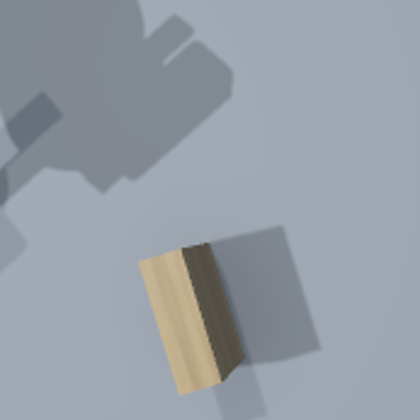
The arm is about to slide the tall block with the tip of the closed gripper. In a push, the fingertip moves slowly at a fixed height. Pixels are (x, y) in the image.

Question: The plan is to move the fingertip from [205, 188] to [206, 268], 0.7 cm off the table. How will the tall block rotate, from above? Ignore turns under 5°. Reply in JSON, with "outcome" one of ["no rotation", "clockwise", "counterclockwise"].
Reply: {"outcome": "no rotation"}
